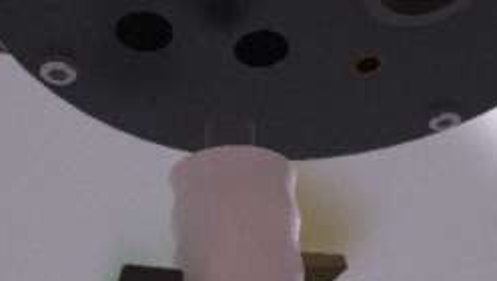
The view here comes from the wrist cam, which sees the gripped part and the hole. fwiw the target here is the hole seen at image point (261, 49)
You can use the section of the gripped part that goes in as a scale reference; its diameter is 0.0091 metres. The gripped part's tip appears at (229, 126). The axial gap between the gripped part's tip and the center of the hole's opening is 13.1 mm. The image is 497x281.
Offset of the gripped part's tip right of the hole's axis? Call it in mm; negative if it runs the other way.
-7.0
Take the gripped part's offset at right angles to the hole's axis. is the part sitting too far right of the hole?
no
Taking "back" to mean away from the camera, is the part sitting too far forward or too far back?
too far back
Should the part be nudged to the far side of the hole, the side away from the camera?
No
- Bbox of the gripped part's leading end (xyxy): [206, 112, 252, 138]
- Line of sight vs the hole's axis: 51 deg
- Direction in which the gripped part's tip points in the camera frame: [-0.05, -0.93, 0.37]
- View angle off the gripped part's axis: 57 deg
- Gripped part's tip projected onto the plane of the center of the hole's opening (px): (226, 68)
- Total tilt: 0 deg
